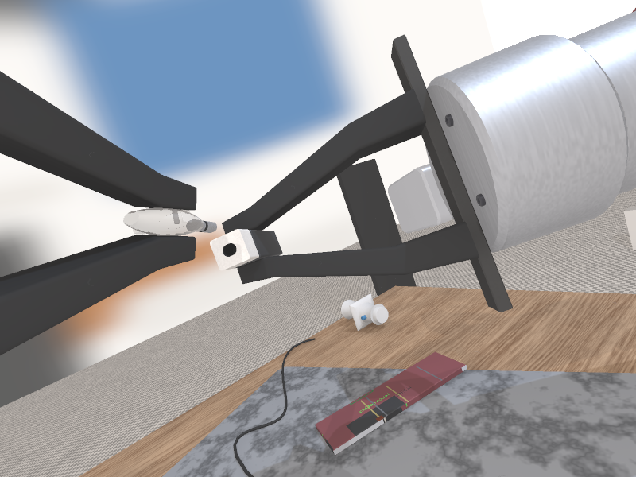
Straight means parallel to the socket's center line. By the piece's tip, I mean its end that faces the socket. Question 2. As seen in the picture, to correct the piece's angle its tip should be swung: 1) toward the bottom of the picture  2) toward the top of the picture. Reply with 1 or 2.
2
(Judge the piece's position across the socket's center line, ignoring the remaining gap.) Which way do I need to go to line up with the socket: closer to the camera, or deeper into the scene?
Closer to the camera.
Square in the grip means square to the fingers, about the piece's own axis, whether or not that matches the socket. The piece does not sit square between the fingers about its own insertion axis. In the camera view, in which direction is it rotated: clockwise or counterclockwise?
Counterclockwise
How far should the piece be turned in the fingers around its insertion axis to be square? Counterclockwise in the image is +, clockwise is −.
-20°
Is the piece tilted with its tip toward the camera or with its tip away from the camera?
It's tilted 8° with its tip toward the camera.
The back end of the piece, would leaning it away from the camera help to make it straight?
No
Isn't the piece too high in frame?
Yes
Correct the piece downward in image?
Yes
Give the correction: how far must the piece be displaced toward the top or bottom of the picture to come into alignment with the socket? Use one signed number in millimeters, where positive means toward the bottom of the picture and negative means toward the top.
+9.6 mm
